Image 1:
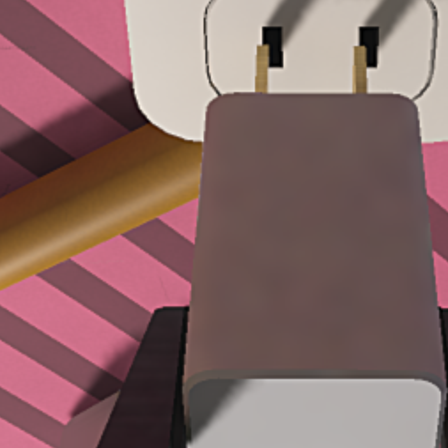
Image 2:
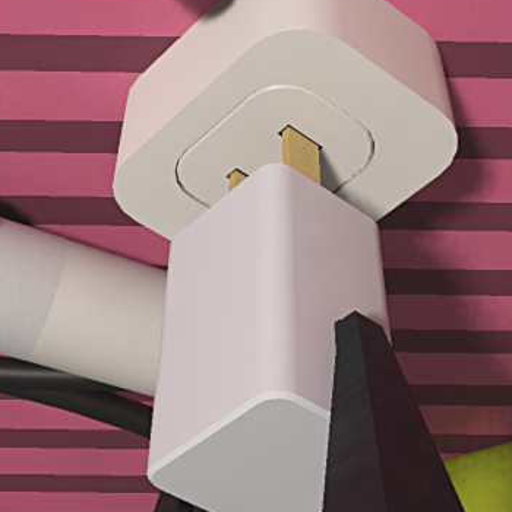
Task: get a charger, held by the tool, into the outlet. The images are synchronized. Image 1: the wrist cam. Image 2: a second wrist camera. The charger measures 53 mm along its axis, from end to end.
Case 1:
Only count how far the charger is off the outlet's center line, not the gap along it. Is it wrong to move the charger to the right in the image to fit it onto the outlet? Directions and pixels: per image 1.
No

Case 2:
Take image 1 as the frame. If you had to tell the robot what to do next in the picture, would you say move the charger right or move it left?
I'd say move it right.

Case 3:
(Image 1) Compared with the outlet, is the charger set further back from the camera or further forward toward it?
Further back

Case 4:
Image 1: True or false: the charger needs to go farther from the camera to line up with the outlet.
False
